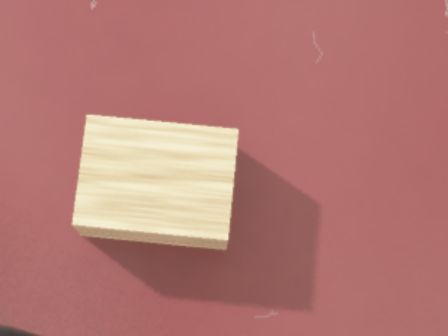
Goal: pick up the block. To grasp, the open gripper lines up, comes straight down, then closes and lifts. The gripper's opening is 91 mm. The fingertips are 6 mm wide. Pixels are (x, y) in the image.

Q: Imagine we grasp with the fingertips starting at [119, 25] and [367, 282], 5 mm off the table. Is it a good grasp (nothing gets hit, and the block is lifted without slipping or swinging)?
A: No
